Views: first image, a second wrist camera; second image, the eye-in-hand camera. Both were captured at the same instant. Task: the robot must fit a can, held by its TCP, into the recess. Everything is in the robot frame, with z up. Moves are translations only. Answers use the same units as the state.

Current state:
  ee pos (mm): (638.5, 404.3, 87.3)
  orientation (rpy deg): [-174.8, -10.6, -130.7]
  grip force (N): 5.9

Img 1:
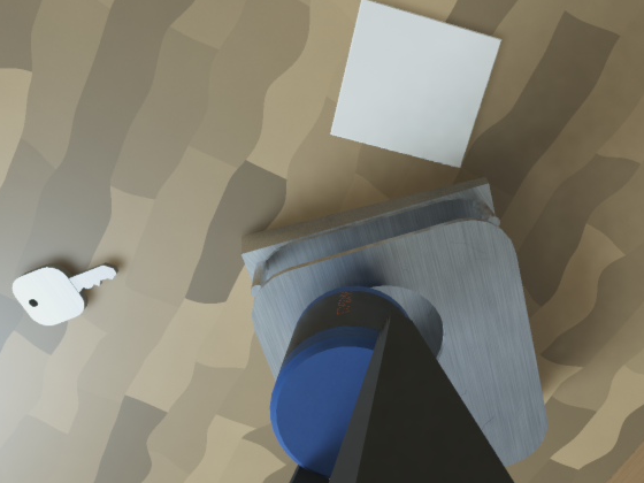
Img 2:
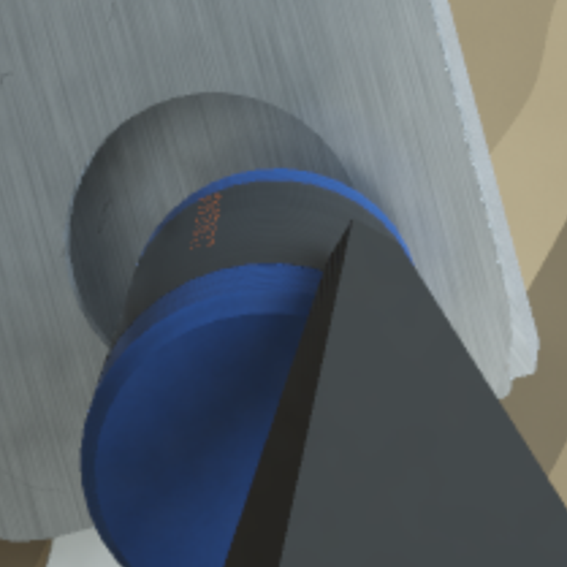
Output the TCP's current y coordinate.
404.3 mm
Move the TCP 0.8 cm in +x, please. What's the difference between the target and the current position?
(8.0, 0.0, 0.0)
